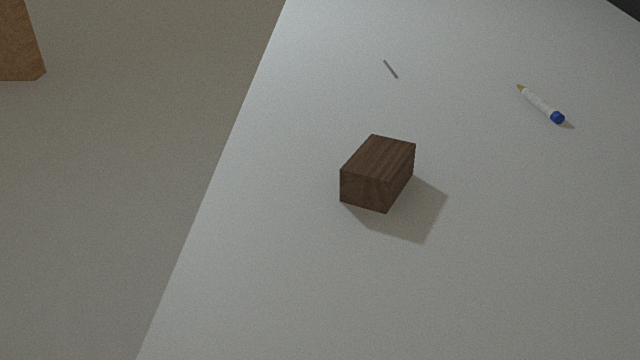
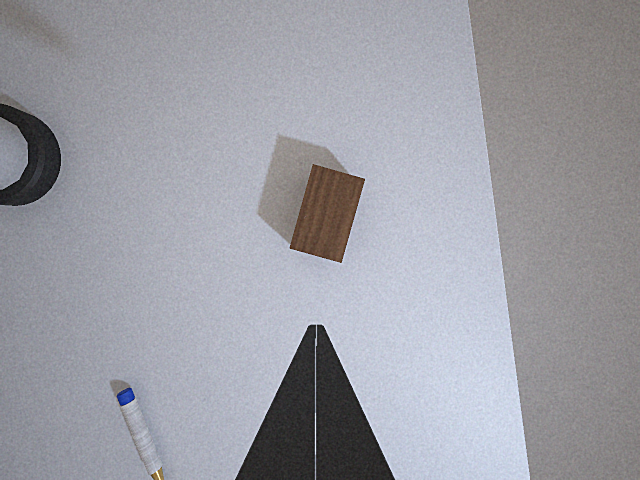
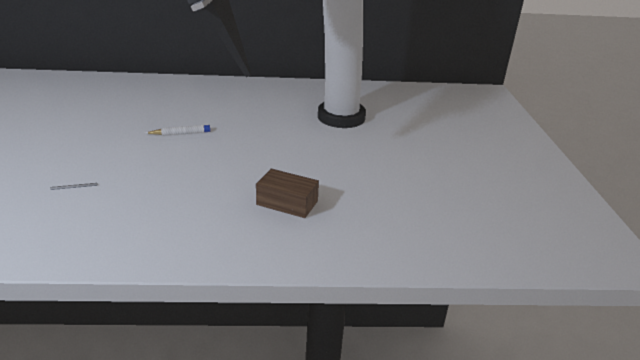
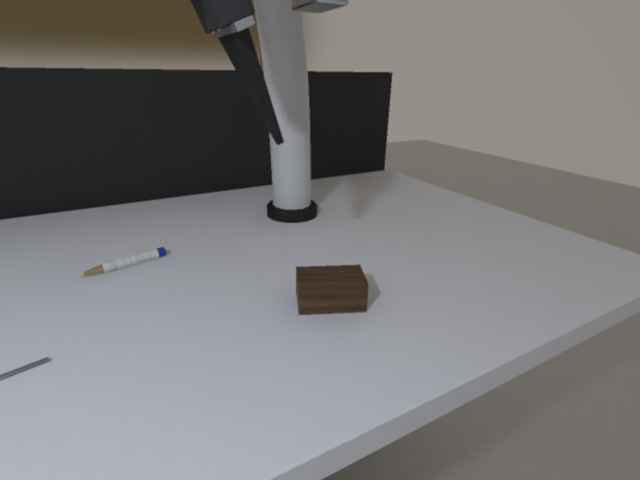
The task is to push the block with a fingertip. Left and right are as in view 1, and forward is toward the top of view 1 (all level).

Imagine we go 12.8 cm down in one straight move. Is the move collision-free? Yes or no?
Yes
